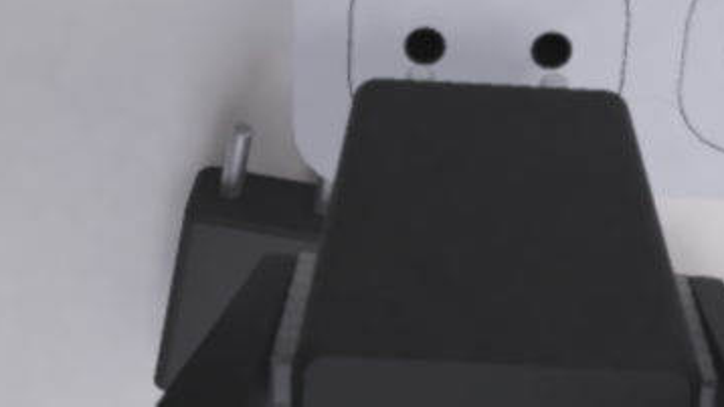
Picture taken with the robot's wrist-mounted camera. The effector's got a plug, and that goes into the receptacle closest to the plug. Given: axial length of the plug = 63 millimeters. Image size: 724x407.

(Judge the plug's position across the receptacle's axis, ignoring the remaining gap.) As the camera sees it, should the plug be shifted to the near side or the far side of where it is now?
the near side

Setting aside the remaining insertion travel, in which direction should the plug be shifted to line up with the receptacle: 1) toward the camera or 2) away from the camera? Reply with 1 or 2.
1

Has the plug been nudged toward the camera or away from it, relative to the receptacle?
Away from it

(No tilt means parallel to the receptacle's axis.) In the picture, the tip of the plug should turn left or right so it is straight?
left

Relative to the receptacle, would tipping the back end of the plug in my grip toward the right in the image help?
Yes

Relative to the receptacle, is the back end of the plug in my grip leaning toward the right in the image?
No

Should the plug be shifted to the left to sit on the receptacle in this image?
No

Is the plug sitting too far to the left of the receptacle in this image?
Yes

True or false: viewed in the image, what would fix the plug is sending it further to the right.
True
